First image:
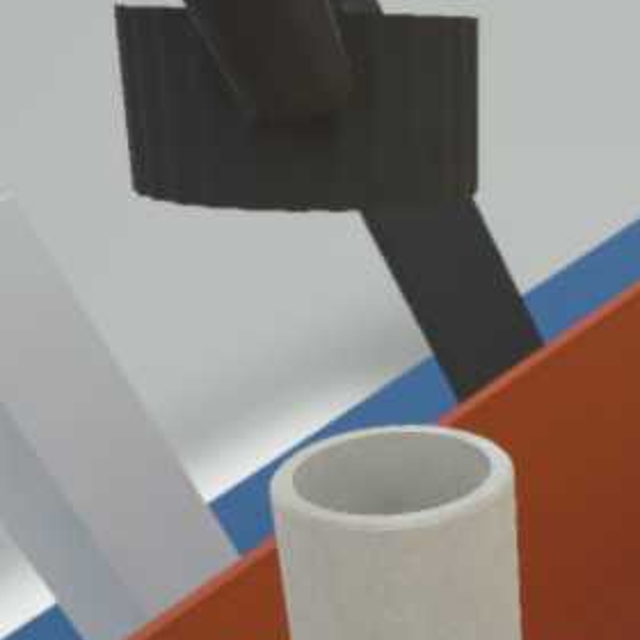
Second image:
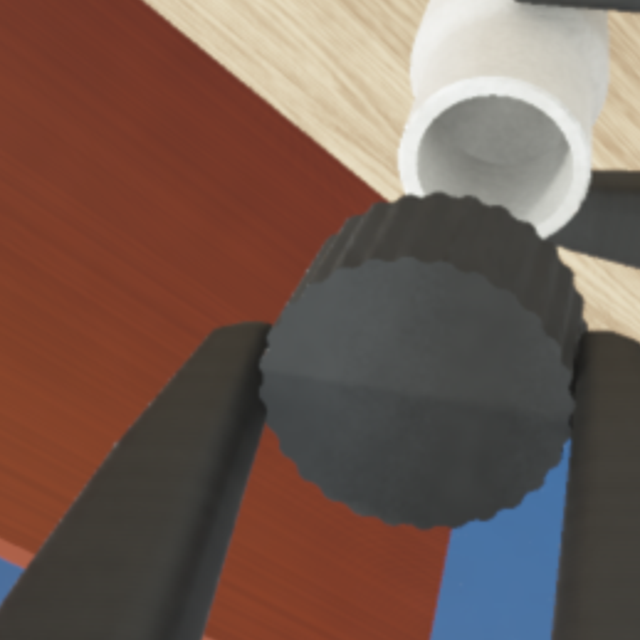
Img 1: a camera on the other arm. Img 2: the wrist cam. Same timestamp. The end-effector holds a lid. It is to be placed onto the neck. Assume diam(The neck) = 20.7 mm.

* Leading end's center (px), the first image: [310, 187]
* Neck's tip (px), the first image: [392, 470]
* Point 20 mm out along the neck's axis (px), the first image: [371, 239]
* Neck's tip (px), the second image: [495, 167]
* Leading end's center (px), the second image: [445, 322]
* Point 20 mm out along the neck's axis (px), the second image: [479, 260]
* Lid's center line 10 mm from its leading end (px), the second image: [423, 380]
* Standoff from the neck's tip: 23.5 mm
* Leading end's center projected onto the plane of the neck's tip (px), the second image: [468, 204]
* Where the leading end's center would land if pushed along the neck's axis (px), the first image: [341, 459]

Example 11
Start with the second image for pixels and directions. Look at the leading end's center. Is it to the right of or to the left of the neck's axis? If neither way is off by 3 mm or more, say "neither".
neither

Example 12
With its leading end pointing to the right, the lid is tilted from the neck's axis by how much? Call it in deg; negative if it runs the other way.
5

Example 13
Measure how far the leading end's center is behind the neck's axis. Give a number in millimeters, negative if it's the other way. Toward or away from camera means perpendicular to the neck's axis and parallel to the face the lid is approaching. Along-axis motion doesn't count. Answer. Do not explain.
5.0

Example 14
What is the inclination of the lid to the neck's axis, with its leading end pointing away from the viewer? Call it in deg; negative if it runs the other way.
2

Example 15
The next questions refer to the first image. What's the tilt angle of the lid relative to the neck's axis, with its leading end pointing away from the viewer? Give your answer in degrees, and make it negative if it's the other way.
-4
